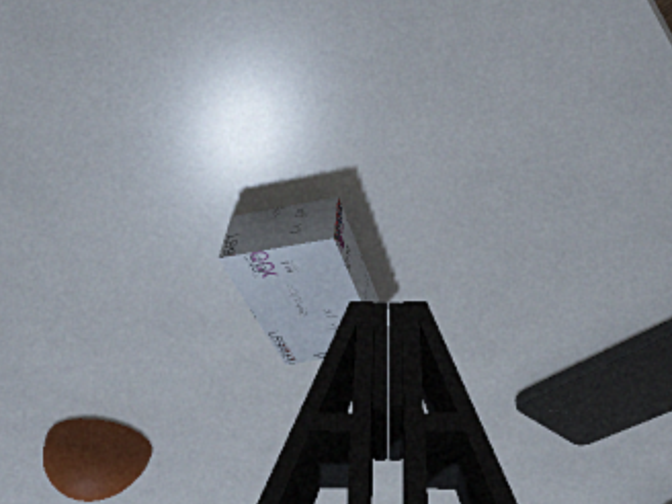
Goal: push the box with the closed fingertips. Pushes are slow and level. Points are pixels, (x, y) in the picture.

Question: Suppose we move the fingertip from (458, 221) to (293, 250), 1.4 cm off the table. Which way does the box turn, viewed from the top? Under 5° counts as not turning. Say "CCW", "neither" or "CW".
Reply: CCW
